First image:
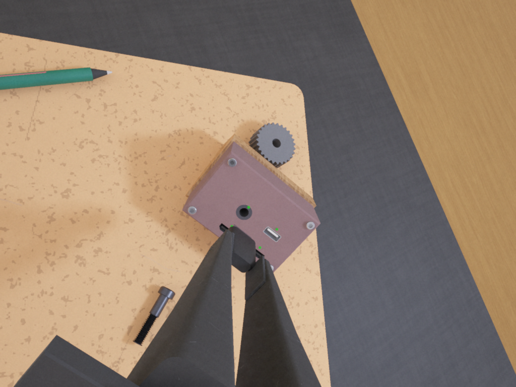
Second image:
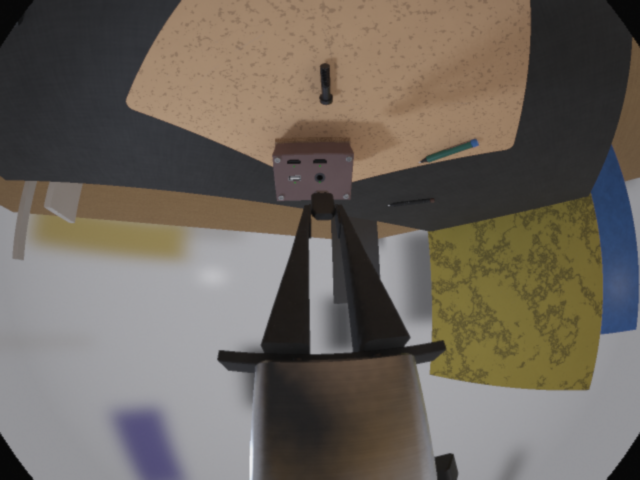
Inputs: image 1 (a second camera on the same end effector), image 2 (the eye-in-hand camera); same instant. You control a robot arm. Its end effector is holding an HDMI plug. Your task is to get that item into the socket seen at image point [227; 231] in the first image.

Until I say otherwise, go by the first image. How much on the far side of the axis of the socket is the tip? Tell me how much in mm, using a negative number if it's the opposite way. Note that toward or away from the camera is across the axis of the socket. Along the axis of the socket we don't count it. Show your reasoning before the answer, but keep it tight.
The first image: tip at [240, 233], socket at [227, 231]
The second image: tip at [321, 192], socket at [319, 161]
Let g be the gap along the axis, d the offset away from the first image's camera, and s the offset to the right in the first image
s ≈ 9.2 mm
In the first image it looks -0.1 mm out along the axis: 0.4 g + 0.91 d - 0.04 s = -0.1
In the second image it looks 29.4 mm out along the axis: 0.38 g - 0.82 d + 0.42 s = 29.4
Solving: g = 34.8 mm, d = -15.0 mm
Final answer: -15.0

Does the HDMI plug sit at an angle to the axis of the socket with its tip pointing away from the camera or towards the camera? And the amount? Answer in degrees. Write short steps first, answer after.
Tip at [240, 233]
30 mm back along its center line: [239, 254]
If it were straight, that would be at [239, 254]
The difference has a component of 0.0 px towards the camera
At about 1.61 px/mm, that's 0.0 / 1.61 = 0.0 mm
Its tail end leans asin(0.0 / 30) = 0° that way
Final answer: 0°
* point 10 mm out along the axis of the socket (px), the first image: [226, 236]
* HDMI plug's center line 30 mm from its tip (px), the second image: [323, 210]
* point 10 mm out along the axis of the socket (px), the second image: [320, 164]
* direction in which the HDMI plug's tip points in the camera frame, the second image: [-0.04, -0.66, 0.75]
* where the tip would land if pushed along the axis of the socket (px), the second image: [320, 176]
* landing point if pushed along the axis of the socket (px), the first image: [242, 213]
